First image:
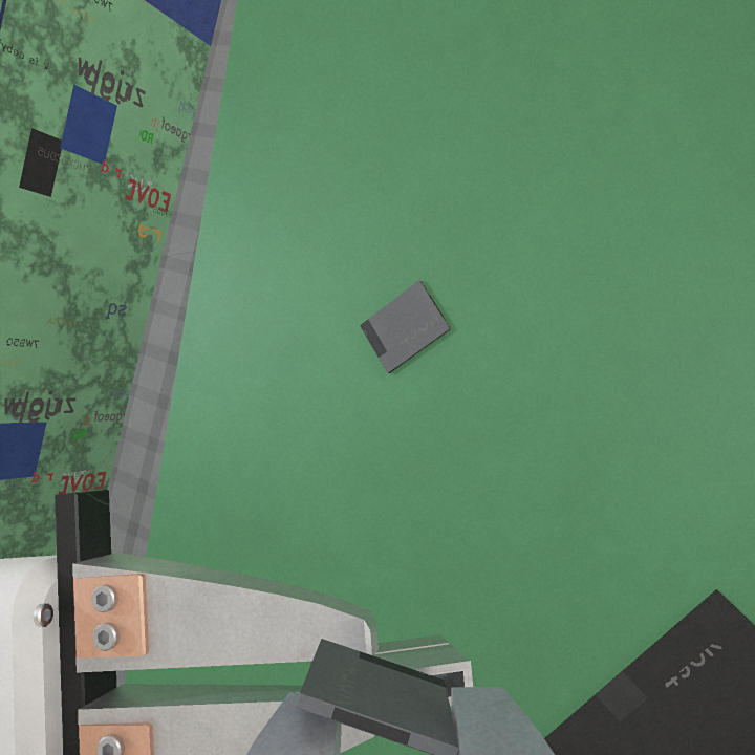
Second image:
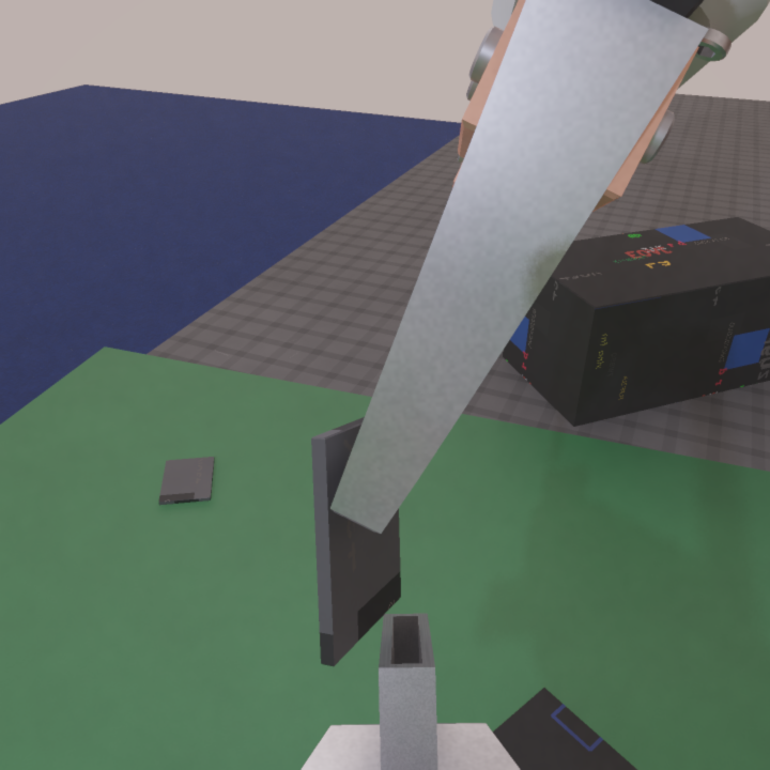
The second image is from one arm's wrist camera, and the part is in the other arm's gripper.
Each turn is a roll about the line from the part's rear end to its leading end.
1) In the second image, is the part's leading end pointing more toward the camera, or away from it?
Away
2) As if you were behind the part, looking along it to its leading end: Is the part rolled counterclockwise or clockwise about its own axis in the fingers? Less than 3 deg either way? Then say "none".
Clockwise
